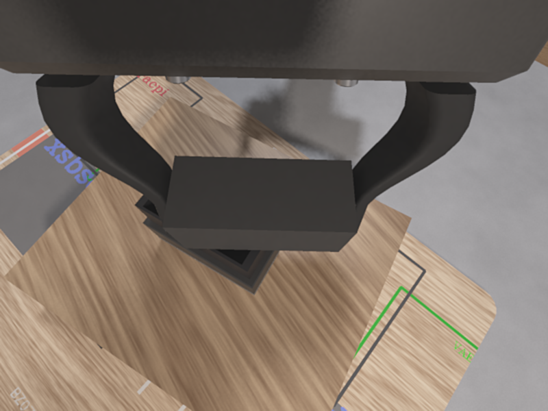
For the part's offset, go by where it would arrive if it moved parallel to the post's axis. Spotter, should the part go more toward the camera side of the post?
No
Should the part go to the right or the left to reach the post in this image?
The left
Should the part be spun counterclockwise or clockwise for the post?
Clockwise
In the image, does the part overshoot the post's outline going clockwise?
No.
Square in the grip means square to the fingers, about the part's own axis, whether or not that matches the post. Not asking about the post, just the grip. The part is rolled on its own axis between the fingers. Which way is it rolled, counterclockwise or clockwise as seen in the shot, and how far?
Clockwise, 2°
